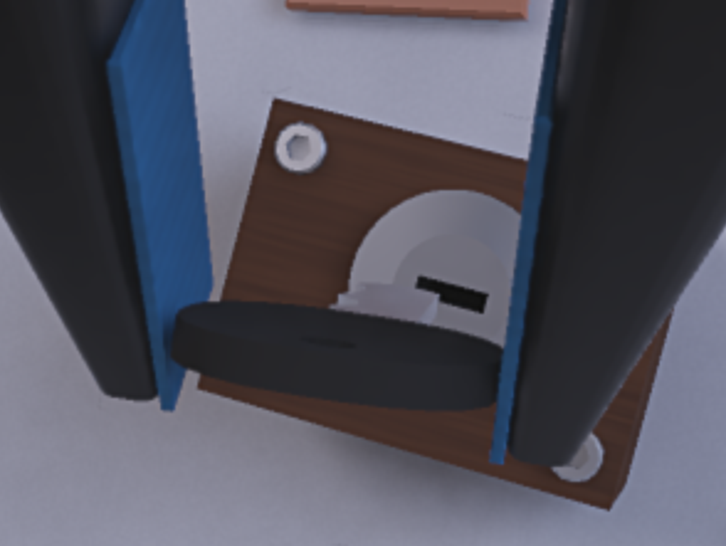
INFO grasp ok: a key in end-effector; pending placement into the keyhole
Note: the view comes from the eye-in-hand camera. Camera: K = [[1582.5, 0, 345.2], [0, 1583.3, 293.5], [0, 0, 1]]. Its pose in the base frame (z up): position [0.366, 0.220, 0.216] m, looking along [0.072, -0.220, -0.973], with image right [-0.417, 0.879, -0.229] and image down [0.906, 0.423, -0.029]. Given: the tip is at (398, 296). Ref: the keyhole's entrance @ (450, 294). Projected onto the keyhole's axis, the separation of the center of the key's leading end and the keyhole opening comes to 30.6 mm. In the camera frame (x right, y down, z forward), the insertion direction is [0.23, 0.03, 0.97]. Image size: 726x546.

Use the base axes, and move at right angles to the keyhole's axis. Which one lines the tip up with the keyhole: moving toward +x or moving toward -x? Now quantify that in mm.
-x, 1 mm
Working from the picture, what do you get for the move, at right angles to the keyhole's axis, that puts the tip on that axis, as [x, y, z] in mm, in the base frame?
[-1.1, -0.1, 0.0]
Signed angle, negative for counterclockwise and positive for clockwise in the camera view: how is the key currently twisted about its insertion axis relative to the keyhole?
-6°
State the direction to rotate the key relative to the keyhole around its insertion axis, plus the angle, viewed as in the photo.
clockwise, 6°
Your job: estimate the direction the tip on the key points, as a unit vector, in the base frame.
[-0.07, -0.14, -0.99]
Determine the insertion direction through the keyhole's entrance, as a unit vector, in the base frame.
[0.00, 0.00, -1.00]
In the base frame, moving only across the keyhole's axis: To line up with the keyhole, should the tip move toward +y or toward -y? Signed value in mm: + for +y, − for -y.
0
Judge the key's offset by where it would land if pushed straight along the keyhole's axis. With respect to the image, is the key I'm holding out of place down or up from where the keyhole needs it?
down
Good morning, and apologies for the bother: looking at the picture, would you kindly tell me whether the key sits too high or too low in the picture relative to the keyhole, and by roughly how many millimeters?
Too low, by 1 mm
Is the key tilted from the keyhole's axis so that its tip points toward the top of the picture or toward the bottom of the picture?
Up
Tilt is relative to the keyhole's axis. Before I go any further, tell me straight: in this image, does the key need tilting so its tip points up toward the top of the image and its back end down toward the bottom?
No
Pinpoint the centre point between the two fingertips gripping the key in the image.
(345, 370)
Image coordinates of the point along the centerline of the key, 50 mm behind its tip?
(327, 362)
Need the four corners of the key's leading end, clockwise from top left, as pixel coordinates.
(387, 283), (412, 287), (409, 308), (384, 304)
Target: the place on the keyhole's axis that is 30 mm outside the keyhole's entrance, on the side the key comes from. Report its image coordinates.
(402, 286)
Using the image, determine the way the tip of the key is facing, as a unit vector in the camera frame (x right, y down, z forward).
[0.13, -0.09, 0.99]
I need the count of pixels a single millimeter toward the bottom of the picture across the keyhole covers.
8.3
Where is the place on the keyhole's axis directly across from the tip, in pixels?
(401, 285)
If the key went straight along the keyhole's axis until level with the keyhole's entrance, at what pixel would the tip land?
(448, 303)
